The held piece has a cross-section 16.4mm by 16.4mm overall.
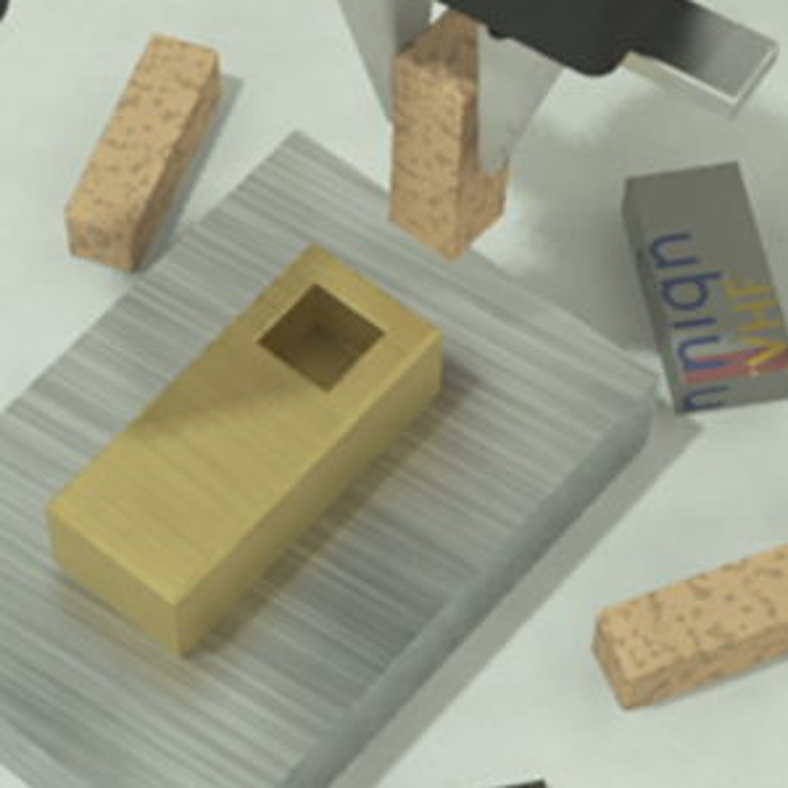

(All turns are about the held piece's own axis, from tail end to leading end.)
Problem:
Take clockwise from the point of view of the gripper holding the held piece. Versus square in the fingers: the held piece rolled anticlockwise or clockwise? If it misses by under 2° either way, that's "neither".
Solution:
Clockwise

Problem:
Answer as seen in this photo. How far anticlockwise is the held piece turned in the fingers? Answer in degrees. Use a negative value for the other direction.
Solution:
-8
